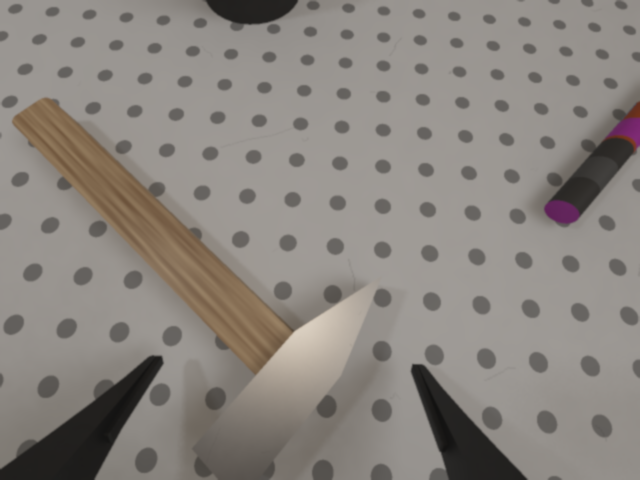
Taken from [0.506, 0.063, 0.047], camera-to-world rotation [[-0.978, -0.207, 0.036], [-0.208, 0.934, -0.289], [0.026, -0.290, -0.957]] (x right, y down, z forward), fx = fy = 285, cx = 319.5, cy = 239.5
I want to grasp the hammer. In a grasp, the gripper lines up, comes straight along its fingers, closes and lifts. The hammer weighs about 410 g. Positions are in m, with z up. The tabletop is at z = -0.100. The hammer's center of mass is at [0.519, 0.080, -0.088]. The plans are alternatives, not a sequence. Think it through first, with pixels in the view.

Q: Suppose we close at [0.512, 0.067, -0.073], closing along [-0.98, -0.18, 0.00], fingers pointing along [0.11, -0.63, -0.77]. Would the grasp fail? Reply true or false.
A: Open fingertips: [160, 328] and [425, 337]
Their height above the table: 0.027 m
Way in: clear.
Between the pads: nothing. They close 0.001 m short of it.
Answer: true

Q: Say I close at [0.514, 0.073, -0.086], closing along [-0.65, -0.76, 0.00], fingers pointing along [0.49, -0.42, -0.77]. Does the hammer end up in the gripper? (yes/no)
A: Open fingertips: [182, 432] and [379, 273]
Their height above the table: 0.014 m
Way in: clear.
The fingers overlap it by 0.017 m from their tips.
Width at the pads: 0.097 m
Once gripped, the pads press on it head-on.
Weight: about 410 g
Center of mass: [273, 359]
The pads can hold that.
Answer: yes
